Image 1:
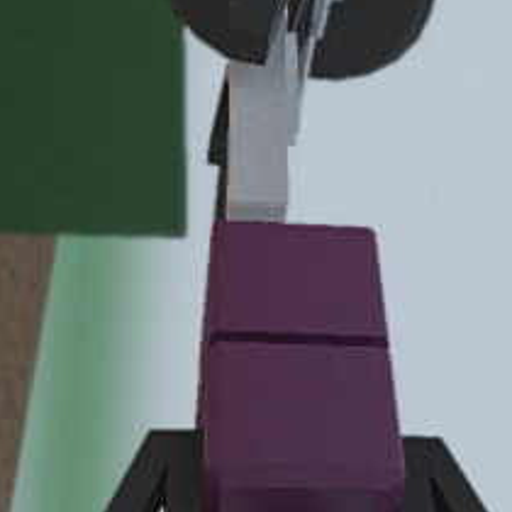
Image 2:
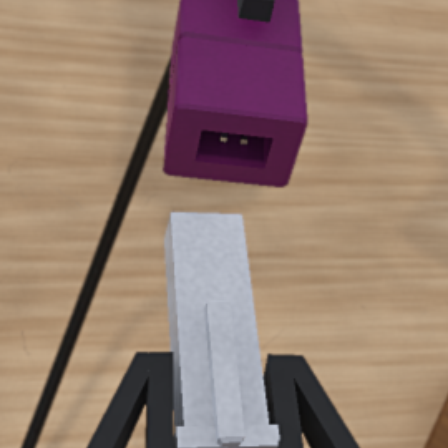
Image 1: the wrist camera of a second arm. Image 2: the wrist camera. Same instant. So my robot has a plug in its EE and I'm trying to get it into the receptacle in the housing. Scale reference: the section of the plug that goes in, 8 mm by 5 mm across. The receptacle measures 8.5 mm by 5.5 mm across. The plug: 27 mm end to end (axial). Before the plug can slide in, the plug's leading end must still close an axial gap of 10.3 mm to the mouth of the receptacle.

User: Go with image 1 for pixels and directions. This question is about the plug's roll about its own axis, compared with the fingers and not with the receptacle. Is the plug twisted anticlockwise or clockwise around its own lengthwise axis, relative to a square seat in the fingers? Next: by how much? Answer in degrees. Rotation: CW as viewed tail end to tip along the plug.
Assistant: 4° clockwise
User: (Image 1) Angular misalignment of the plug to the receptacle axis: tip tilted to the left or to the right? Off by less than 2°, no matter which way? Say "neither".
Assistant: neither
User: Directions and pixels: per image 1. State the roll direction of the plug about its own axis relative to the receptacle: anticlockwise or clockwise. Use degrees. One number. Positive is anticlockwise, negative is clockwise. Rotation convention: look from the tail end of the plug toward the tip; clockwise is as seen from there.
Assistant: -1
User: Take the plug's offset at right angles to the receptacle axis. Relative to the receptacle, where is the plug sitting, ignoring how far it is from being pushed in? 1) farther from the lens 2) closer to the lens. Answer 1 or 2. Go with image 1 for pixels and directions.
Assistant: 1
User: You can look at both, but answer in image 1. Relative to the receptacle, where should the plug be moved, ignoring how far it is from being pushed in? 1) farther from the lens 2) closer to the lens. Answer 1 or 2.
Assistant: 2
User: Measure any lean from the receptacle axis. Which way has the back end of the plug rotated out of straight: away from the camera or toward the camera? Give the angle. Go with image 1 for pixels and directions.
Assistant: Toward the camera, 6°
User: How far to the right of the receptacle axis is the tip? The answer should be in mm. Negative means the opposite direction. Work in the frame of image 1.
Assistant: -2.2
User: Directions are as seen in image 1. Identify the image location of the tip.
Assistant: (256, 236)
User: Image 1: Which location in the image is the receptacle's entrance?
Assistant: (285, 294)
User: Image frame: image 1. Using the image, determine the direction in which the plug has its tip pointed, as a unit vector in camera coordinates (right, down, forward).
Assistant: [0.06, 0.63, -0.77]
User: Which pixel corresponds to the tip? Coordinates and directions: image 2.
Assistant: (202, 225)
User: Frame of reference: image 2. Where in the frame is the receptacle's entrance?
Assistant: (233, 149)
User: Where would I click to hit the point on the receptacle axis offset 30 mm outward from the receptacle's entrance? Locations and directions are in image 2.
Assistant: (233, 379)
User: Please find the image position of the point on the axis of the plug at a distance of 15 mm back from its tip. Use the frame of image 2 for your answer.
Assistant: (213, 343)
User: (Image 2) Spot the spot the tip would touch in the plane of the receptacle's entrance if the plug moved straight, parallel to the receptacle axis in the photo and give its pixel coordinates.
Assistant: (204, 157)
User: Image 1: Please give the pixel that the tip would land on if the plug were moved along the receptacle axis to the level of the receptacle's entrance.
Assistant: (258, 322)
